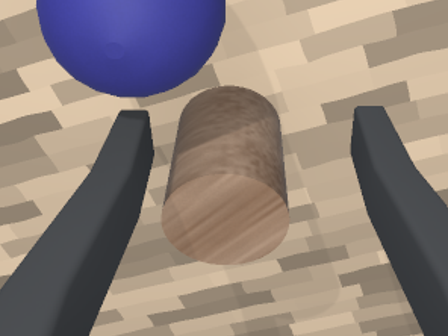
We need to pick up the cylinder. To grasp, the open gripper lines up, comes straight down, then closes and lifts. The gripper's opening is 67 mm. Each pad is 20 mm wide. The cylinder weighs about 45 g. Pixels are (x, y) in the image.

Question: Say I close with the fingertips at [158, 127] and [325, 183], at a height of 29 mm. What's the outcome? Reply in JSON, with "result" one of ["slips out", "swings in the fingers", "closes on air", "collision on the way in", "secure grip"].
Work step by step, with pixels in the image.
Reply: Way in: clear.
The fingers overlap it by 22 mm from their tips.
Width at the pads: 42 mm
Once gripped, the pads press on it about 10° from head-on.
Weight: about 45 g
Center of mass: [227, 169], 13 mm horizontally from the middle of where it's gripped
The pads can hold that.
Answer: {"result": "secure grip"}
